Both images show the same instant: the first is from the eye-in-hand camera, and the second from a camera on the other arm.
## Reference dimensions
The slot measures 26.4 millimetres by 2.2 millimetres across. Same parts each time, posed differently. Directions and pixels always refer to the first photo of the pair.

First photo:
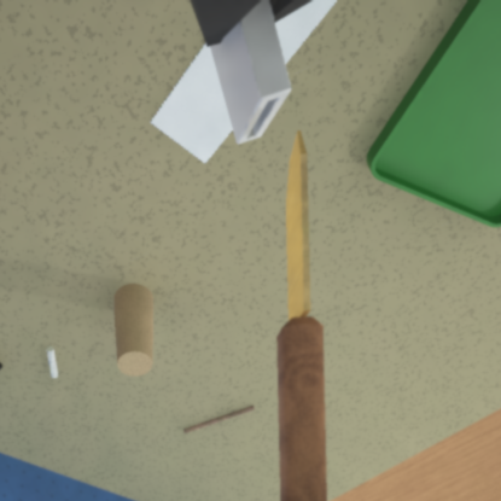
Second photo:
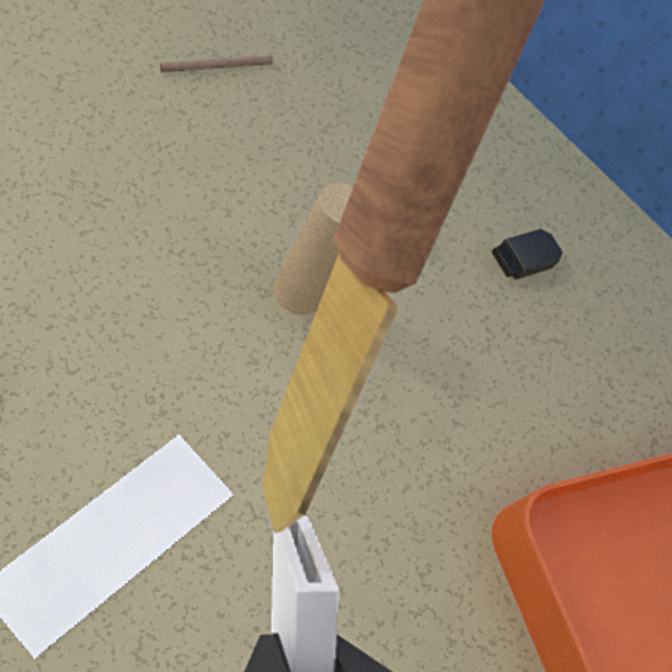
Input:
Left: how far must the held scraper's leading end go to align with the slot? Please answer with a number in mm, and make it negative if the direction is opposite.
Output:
5.6

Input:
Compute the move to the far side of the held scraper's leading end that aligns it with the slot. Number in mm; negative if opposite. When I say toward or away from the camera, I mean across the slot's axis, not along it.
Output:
-1.8

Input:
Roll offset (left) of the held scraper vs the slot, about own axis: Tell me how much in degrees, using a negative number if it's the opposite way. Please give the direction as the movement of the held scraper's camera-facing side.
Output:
5

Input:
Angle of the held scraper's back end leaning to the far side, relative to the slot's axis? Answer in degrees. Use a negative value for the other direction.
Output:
-17
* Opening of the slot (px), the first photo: (261,120)
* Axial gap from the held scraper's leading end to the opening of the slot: 7.4 mm

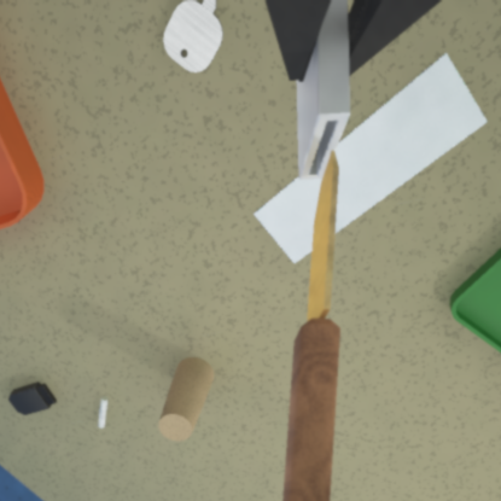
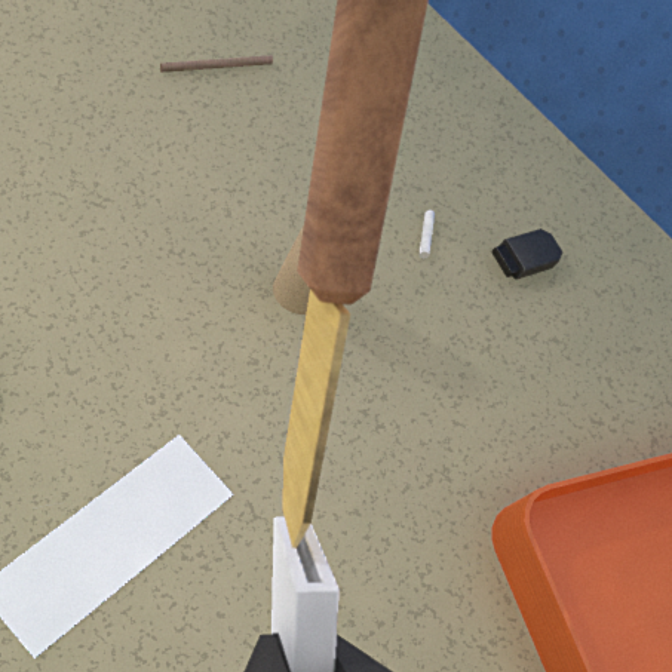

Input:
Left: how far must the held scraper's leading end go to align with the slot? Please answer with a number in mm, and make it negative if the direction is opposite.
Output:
1.2

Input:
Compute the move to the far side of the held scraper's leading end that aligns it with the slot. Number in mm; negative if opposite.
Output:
-4.1

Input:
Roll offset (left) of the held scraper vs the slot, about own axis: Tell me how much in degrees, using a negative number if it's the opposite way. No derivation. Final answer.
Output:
0

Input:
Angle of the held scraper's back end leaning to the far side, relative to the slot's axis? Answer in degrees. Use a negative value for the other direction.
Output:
-8
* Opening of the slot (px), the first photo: (321,151)
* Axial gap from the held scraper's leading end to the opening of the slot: 2.2 mm

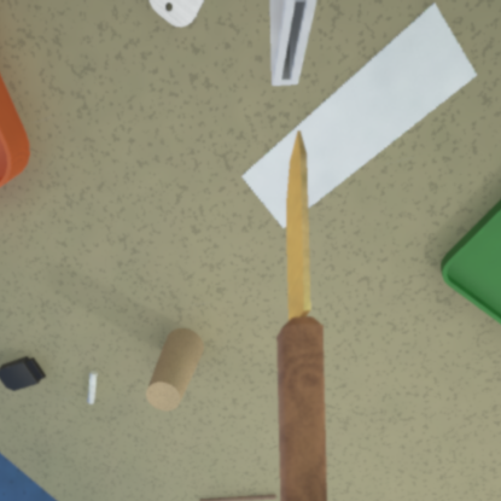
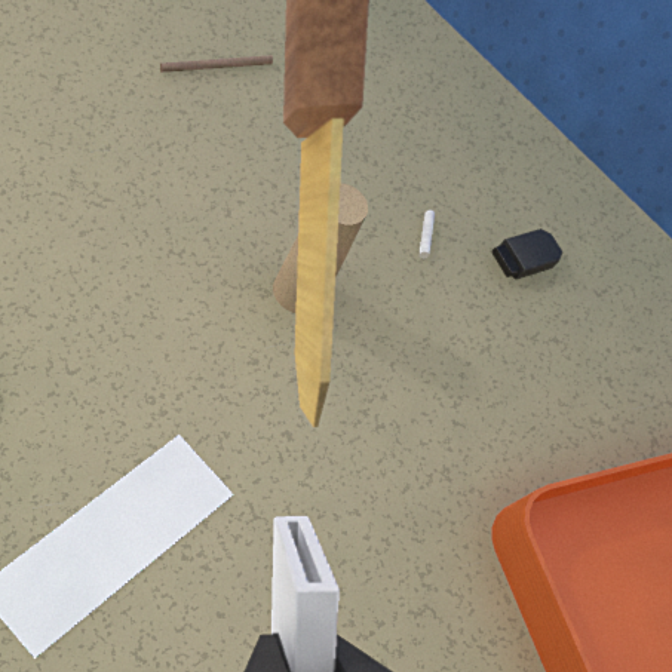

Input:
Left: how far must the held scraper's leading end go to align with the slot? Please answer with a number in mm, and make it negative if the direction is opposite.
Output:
0.0

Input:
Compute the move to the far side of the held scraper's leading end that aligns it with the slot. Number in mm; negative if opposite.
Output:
0.0

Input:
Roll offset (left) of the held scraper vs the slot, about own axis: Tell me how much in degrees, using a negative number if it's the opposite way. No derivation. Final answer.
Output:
0

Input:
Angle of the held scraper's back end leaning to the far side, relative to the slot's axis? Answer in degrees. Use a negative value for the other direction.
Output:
0
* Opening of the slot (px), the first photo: (292,45)
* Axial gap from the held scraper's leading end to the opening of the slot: 23.2 mm

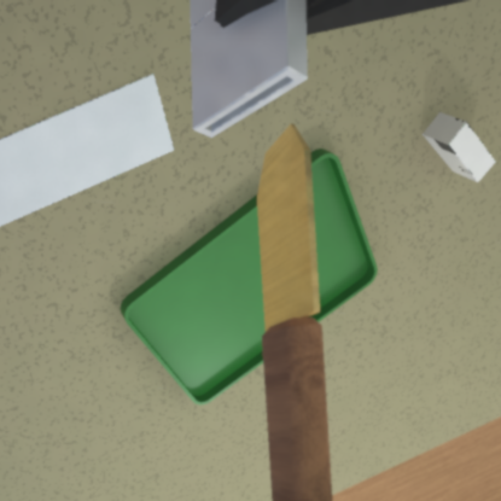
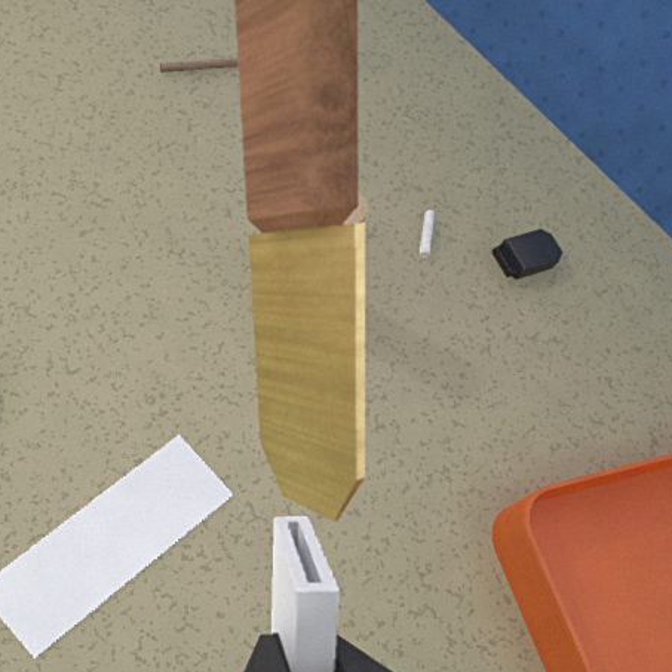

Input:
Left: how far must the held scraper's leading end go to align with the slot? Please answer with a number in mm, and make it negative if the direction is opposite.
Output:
7.2

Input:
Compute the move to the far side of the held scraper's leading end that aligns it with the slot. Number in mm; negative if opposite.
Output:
5.4

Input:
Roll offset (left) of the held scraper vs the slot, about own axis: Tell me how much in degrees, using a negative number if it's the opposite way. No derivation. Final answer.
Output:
25

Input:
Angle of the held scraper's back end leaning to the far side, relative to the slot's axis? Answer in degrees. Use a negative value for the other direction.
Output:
3
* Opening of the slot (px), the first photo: (245,106)
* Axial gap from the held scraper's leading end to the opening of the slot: 10.9 mm

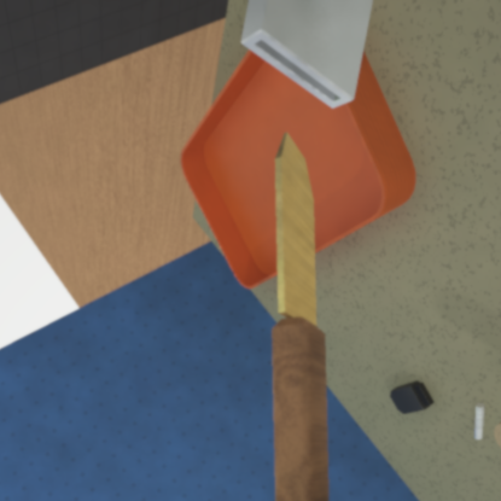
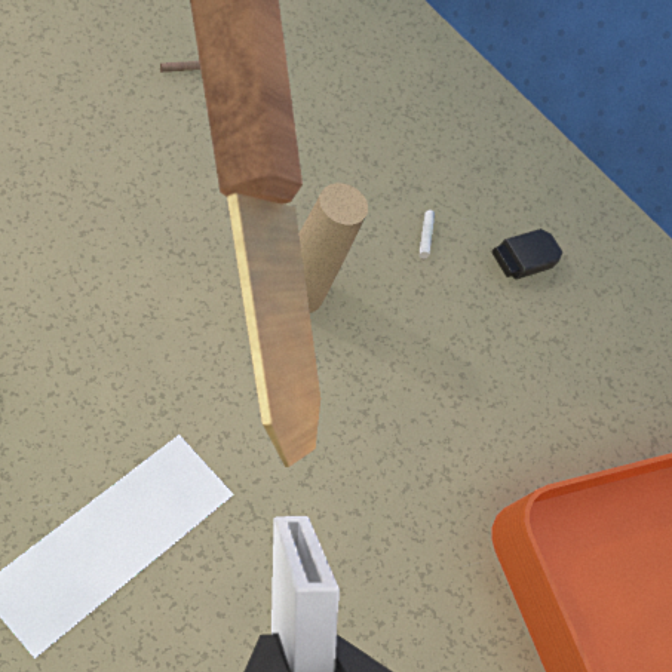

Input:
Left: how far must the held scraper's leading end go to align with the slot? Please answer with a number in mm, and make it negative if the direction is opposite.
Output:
2.0

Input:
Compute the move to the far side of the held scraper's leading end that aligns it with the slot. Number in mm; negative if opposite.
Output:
-1.0

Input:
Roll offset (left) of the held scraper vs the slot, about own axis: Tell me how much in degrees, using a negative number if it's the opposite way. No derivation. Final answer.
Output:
-26

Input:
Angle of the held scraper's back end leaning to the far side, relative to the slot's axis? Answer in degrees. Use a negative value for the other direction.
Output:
-1
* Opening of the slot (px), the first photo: (299,73)
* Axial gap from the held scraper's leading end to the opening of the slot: 15.7 mm
